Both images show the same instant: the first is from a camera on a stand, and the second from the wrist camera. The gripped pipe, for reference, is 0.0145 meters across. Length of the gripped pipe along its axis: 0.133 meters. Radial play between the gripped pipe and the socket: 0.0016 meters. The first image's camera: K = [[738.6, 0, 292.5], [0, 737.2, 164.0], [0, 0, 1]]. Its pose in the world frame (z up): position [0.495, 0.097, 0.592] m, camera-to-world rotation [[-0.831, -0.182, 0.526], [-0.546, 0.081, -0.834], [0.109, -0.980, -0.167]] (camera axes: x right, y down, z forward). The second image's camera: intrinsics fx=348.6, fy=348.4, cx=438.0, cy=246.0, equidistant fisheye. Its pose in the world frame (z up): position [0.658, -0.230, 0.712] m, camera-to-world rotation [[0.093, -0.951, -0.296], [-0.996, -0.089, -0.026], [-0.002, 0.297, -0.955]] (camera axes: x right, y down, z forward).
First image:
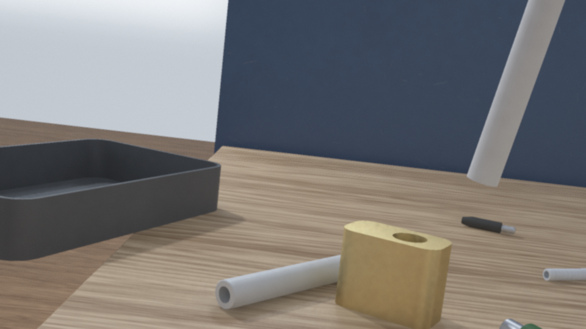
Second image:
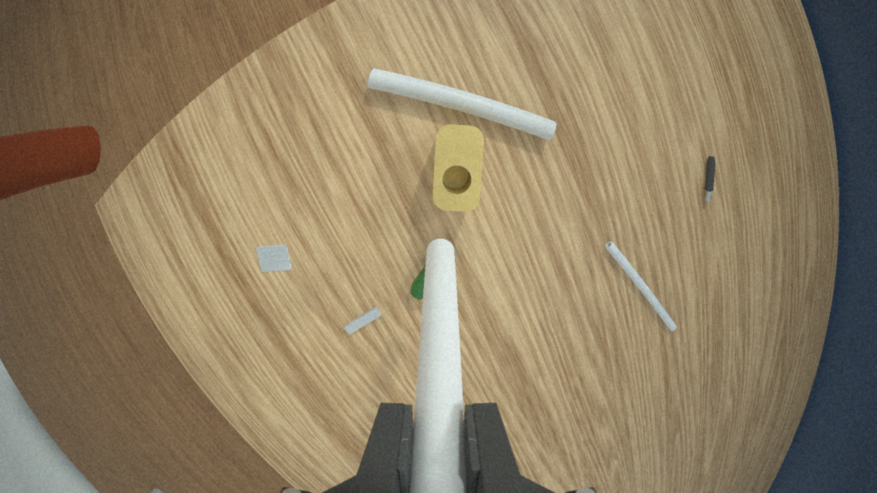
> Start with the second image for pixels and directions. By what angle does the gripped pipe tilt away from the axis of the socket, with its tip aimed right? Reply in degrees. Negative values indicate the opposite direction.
0
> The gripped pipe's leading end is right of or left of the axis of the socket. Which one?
Left
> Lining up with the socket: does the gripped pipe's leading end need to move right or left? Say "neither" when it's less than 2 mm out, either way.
Right
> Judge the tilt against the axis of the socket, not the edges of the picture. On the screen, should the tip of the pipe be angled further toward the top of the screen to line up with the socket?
No
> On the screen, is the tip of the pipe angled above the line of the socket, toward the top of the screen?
Yes
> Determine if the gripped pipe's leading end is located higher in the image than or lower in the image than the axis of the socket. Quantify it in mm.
Lower, 33.5 mm
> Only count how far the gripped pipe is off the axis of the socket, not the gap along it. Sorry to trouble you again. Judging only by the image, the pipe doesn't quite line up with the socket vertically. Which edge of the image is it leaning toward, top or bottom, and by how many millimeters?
Bottom, 33.5 mm
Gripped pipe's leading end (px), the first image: [482, 180]
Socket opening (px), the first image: [410, 237]
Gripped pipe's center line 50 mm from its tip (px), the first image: [519, 77]
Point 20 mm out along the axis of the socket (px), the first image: [415, 199]
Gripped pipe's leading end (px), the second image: [440, 250]
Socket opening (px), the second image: [456, 179]
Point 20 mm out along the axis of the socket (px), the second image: [458, 183]
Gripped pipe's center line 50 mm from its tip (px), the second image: [439, 309]
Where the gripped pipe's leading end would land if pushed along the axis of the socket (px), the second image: [440, 232]
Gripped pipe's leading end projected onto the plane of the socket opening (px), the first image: [470, 257]
